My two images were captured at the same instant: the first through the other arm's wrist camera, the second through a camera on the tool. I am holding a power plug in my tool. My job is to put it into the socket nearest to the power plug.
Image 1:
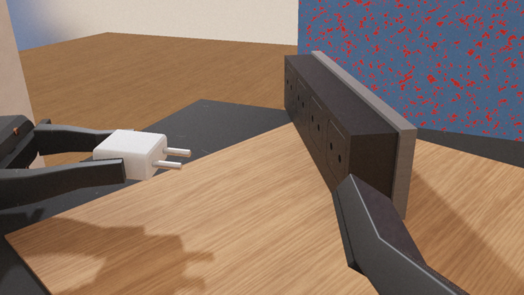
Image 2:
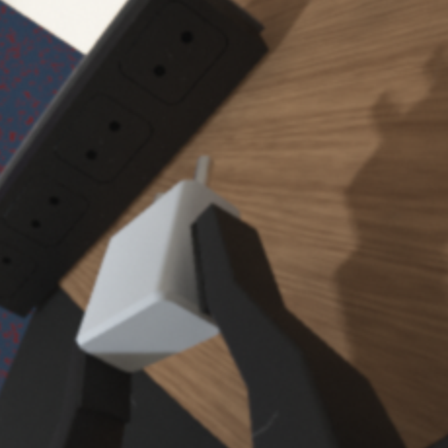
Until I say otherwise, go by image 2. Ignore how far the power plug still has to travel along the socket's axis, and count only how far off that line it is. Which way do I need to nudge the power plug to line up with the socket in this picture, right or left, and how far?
Right, 1.2 mm
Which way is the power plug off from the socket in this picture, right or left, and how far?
Left, 1.2 mm
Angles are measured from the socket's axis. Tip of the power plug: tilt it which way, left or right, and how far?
13° to the left
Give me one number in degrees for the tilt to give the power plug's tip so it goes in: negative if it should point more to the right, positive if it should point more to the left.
+13°
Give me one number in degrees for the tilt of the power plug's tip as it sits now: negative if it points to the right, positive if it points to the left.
-13°
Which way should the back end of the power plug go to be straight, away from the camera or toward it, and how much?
Toward the camera, 7 degrees.
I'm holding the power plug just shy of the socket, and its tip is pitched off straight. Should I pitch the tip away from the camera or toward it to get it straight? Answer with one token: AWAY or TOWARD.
AWAY
